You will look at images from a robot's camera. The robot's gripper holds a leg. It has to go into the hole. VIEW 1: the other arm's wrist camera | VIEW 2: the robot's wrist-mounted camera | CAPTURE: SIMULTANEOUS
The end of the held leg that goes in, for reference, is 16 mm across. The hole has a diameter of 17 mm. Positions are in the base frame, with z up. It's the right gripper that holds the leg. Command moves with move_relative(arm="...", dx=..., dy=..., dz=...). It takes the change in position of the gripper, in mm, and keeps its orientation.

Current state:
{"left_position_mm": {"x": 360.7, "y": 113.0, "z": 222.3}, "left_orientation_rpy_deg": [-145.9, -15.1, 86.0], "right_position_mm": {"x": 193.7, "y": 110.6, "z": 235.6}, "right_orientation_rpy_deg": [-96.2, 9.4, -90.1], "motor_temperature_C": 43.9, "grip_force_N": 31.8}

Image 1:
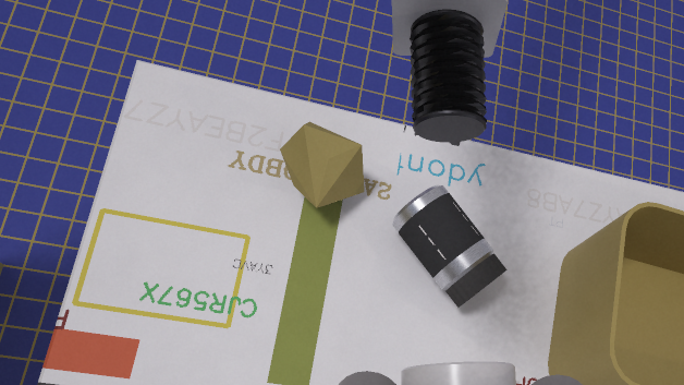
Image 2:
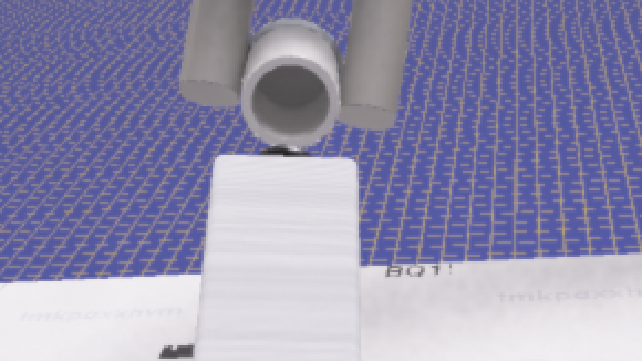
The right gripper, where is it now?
{"x": 193.7, "y": 110.6, "z": 235.6}
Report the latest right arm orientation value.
[-96.2, 9.4, -90.1]
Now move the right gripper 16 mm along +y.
move_relative(arm="right", dx=0.0, dy=16.0, dz=0.0)
